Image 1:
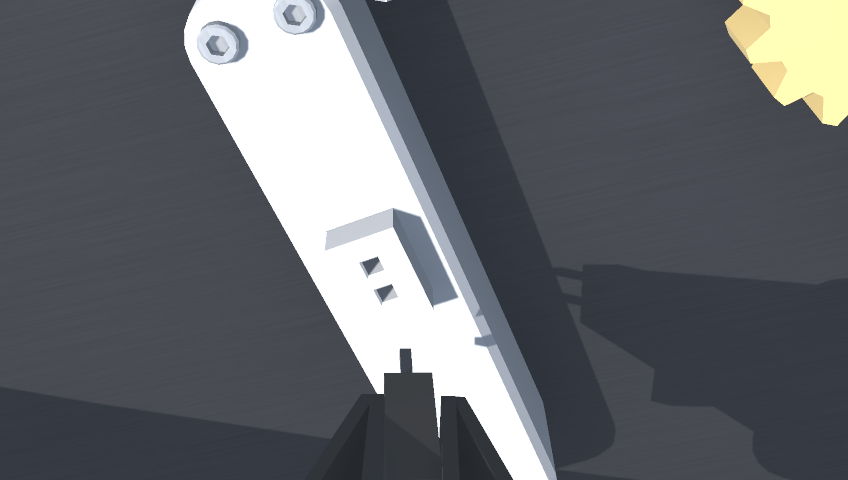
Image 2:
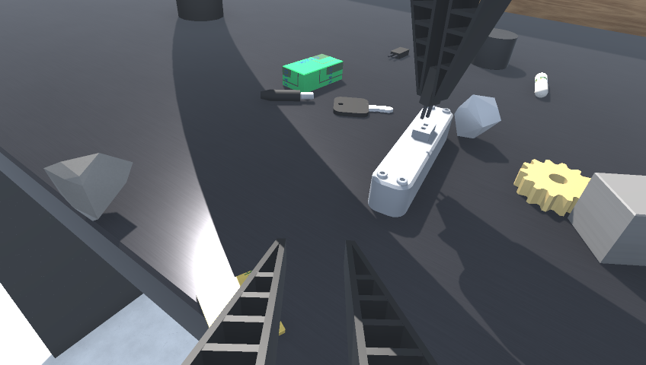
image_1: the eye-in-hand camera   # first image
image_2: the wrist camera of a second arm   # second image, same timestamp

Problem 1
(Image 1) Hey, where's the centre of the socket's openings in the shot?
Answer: (380, 281)
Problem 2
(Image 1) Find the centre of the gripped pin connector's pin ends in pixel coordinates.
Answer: (404, 368)
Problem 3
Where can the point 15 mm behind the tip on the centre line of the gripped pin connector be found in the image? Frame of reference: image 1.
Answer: (409, 438)
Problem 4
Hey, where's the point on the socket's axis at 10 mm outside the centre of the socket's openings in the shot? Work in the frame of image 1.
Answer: (379, 325)
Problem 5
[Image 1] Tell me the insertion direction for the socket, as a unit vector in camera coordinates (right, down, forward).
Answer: [-0.02, -0.55, 0.84]
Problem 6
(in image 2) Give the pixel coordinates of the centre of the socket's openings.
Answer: (424, 126)
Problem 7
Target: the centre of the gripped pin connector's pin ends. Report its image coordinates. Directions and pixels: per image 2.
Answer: (424, 117)
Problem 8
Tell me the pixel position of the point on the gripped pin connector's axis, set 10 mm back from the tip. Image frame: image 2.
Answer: (429, 101)
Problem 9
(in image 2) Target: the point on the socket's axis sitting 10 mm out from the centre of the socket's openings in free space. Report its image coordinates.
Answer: (428, 111)
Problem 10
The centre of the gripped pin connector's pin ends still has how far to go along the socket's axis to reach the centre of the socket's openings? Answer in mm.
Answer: 10 mm
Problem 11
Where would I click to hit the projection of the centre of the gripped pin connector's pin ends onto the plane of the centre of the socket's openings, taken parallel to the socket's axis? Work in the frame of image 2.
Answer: (421, 132)
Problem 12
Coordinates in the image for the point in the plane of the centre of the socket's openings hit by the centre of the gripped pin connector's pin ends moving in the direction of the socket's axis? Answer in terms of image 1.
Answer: (404, 325)
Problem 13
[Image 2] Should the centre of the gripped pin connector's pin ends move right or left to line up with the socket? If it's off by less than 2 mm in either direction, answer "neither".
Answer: neither
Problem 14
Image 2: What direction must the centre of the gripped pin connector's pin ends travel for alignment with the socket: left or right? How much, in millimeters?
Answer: 1 mm right
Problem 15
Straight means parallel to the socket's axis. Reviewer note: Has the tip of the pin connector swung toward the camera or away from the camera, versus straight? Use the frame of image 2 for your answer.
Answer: The tip has swung 4° toward the camera.
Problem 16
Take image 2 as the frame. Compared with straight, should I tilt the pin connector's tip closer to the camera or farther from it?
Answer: Farther from the camera.
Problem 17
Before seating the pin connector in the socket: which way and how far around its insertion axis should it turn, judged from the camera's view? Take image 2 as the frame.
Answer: counterclockwise 23°
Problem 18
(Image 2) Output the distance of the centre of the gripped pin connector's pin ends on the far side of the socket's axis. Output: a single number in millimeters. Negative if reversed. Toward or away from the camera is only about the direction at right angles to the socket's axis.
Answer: -8
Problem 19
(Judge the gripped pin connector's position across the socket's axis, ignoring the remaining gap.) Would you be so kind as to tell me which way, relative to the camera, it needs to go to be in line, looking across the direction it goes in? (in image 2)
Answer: Away from the camera
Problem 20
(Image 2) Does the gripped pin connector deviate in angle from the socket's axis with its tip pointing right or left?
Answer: Left
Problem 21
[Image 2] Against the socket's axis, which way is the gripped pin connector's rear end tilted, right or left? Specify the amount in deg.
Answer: 4 deg right
